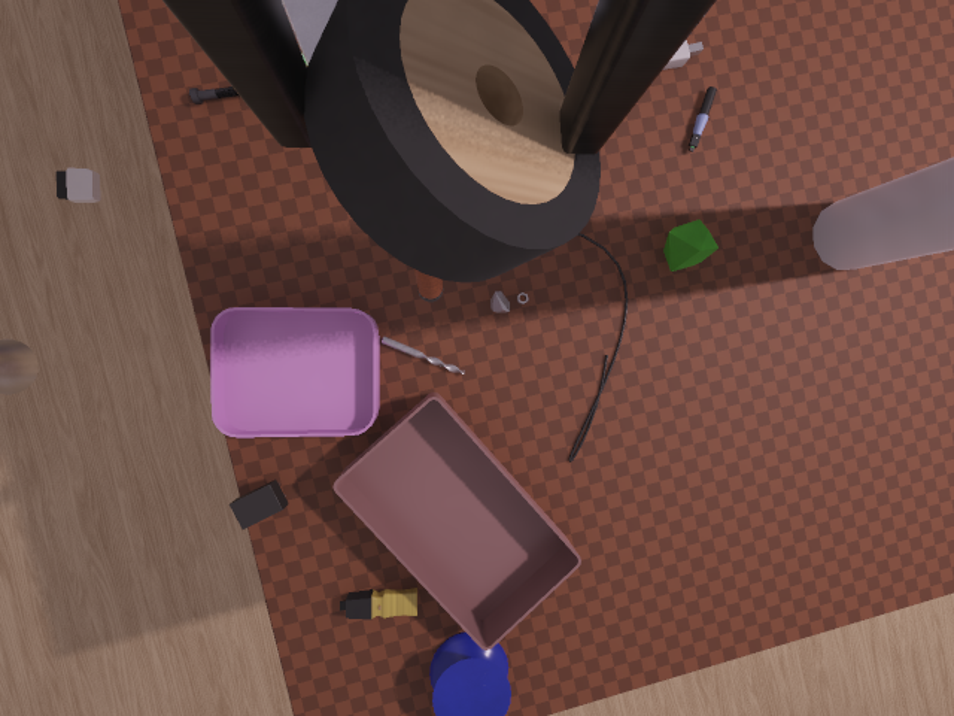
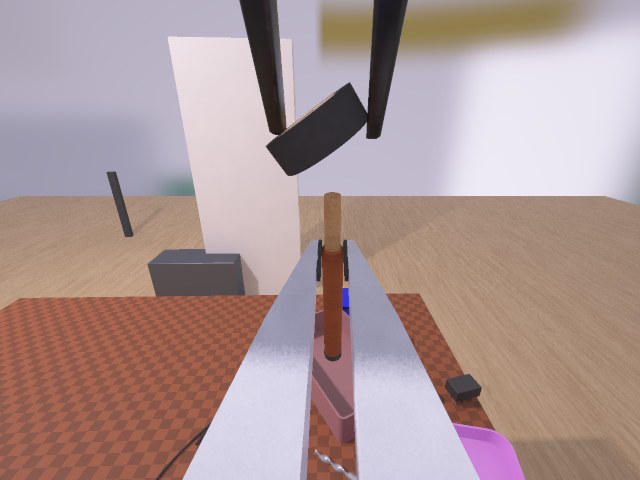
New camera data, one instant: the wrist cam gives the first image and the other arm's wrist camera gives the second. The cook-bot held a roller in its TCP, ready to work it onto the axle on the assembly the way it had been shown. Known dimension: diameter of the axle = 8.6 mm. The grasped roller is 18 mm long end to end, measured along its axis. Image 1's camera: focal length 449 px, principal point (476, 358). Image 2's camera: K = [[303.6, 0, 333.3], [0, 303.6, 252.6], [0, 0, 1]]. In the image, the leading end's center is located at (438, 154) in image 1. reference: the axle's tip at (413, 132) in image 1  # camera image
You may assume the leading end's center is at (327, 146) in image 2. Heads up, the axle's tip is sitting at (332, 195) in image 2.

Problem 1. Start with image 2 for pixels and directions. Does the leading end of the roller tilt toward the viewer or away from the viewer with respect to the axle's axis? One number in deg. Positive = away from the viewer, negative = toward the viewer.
-5

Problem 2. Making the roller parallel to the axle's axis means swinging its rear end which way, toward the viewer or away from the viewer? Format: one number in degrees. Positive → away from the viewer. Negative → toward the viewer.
-5

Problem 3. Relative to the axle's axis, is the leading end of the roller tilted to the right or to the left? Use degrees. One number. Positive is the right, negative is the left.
34

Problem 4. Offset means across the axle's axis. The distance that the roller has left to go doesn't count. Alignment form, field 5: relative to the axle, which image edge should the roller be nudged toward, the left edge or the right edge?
Right edge

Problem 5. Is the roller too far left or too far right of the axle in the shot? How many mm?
Left, 2.5 mm

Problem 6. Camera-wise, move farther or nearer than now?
Nearer

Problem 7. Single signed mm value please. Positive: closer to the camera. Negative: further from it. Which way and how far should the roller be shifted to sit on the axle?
18.4
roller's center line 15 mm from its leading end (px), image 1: (489, 106)
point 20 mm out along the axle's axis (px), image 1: (405, 64)
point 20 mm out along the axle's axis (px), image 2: (332, 154)
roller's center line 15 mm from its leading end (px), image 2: (309, 120)
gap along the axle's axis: 18.6 mm
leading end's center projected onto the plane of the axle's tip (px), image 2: (327, 181)
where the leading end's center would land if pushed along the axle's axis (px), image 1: (439, 203)
